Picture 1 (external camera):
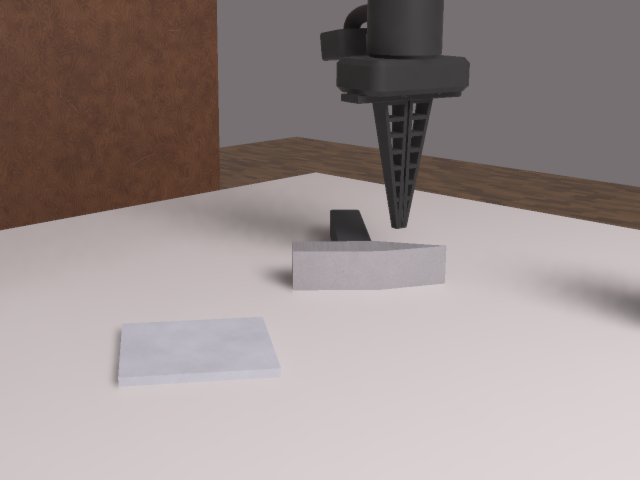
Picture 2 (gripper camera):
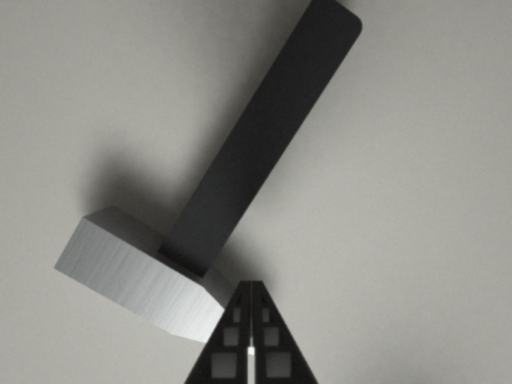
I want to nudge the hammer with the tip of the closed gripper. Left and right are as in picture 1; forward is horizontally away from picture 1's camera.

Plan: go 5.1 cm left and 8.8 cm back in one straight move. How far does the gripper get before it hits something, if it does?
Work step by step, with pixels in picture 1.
Path of the gripper's tip: [399, 227] to [338, 255]
Height above the table: 3.8 cm to 3.8 cm
Nothing is in the way.
Answer: All the way
